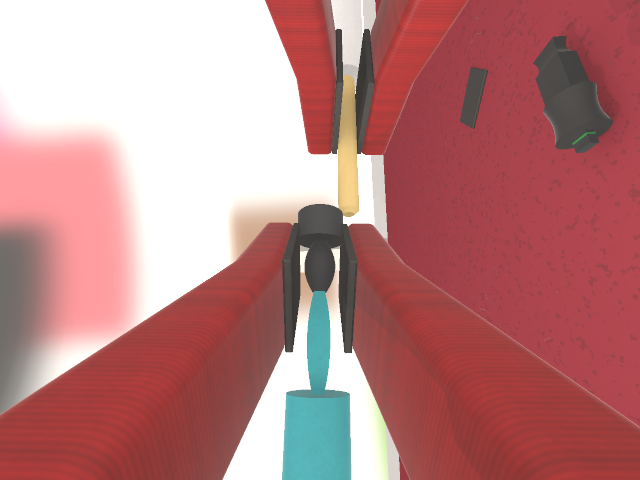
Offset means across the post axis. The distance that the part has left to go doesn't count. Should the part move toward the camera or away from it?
away
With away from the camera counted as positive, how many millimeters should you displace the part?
1 mm
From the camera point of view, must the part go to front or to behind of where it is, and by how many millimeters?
To behind, 1 mm
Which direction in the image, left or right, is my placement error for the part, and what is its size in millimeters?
Left, 8 mm
